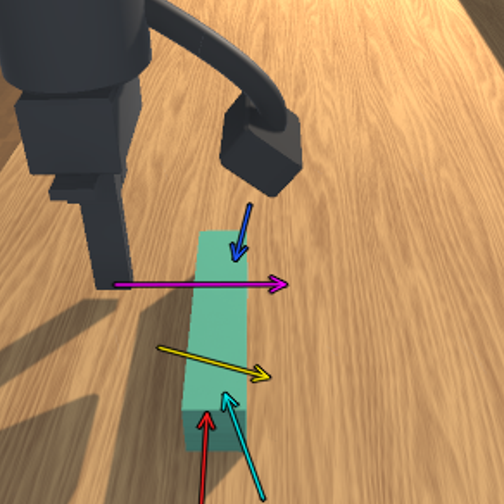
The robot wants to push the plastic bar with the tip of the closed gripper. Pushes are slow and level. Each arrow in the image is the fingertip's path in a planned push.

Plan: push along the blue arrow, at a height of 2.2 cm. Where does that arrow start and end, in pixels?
From (249, 205) to (235, 259)

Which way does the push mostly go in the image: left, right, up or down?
down

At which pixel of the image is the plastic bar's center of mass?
(220, 327)

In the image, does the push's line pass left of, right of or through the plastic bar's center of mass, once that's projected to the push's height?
Through it

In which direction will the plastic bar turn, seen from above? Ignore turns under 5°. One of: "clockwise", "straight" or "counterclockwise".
straight
